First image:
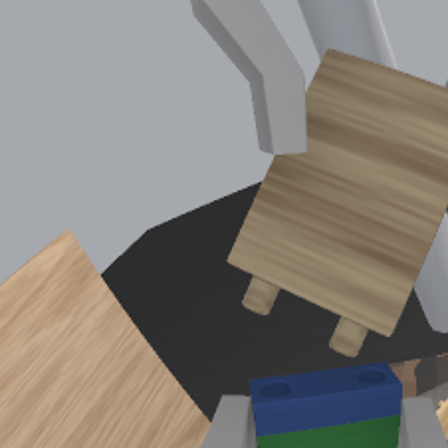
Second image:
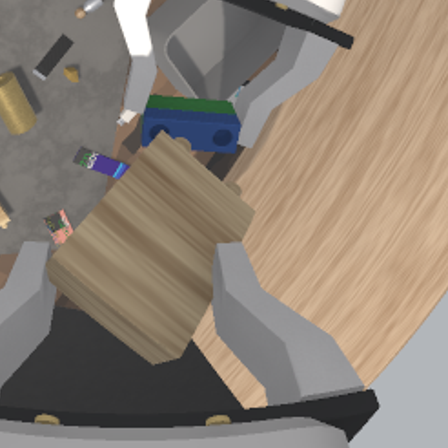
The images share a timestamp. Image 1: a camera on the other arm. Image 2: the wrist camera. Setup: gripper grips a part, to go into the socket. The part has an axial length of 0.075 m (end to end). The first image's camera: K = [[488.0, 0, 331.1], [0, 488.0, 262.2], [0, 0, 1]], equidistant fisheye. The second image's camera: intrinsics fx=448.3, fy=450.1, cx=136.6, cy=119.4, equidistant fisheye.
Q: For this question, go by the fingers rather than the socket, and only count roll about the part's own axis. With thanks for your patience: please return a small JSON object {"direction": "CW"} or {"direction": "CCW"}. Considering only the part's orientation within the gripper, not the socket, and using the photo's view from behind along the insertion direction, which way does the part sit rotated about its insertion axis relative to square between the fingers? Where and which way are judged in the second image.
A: {"direction": "CW"}
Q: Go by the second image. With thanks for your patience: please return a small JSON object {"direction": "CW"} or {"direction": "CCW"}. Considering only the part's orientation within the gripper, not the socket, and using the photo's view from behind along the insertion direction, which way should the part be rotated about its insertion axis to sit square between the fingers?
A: {"direction": "CCW"}
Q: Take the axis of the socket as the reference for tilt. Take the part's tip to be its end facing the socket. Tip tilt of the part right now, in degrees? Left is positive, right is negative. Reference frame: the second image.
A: -31°
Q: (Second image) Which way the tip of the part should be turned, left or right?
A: It should be turned to the left.
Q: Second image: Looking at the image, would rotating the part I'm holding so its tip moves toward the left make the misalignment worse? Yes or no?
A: No
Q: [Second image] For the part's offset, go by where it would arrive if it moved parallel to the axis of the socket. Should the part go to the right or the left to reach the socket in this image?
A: The left
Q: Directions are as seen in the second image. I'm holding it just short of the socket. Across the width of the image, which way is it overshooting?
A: To the right.
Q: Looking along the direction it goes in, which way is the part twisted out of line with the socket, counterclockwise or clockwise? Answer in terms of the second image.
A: It's twisted 27° clockwise out of line.
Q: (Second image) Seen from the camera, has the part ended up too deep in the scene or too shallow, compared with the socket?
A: Too deep
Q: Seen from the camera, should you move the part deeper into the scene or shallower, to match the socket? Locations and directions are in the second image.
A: Shallower
